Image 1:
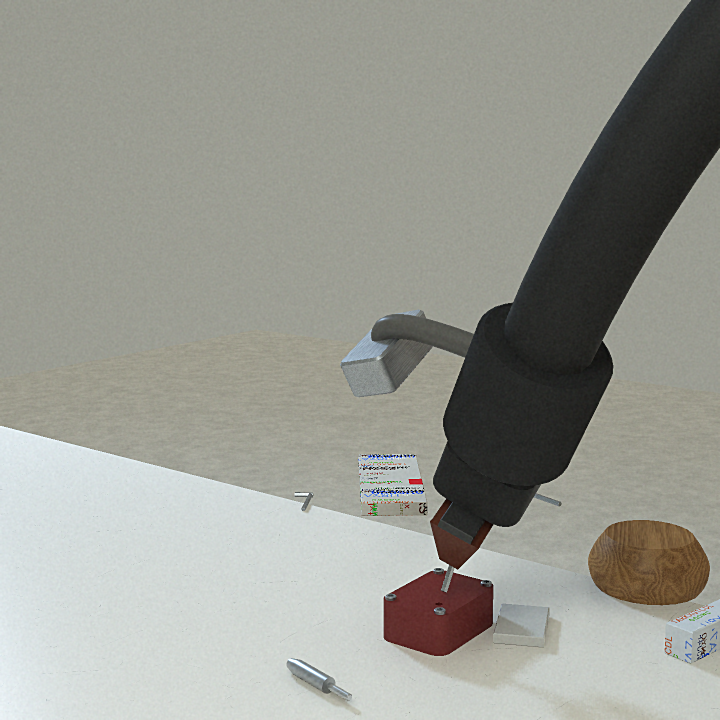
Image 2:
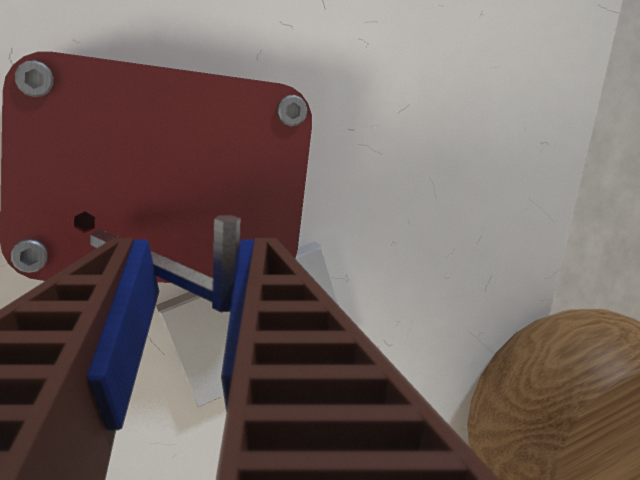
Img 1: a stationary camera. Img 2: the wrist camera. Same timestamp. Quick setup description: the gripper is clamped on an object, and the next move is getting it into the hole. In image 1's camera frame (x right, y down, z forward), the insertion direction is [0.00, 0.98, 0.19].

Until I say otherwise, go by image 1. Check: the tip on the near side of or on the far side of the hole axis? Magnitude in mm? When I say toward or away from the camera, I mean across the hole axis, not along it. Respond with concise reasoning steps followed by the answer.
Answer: Tip at x=443, y=591, hole at x=439, y=604
Gap along the axis ≈ 7.2 mm
Pushed straight in, it lands at x=443, y=603
Its miss has a component of 0.8 px to the far side
Scale that way ≈ 0.68 px/mm
Offset = 0.8 / 0.68 = 1.2 mm
=> far side, 1.2 mm
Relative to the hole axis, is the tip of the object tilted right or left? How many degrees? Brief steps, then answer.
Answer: Tip at x=443, y=591
10 mm back along its center line: x=448, y=575
If it were straight, that would be at x=443, y=575
The difference has a component of 5.2 px right
At about 1.71 px/mm, that's 5.2 / 1.71 = 3.0 mm
Its rear end leans asin(3.0 / 10) = 17° that way, so its tip points left
=> left, 17 degrees
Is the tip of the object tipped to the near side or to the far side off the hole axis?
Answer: near side
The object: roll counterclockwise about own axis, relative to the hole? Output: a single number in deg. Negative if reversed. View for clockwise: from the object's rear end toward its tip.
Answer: 6
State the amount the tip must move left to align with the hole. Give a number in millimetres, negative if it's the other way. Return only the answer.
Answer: 2.6
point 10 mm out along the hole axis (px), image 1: x=439, y=587
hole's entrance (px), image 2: x=84, y=222
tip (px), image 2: x=97, y=237
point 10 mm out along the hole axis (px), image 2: x=85, y=232
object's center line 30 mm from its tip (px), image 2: x=196, y=282
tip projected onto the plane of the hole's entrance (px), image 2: x=96, y=230
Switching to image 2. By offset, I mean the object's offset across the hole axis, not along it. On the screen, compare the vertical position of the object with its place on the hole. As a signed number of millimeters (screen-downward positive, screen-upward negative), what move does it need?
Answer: -1.9 mm
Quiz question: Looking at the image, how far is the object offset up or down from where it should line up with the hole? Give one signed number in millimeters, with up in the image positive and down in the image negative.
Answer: -1.9 mm
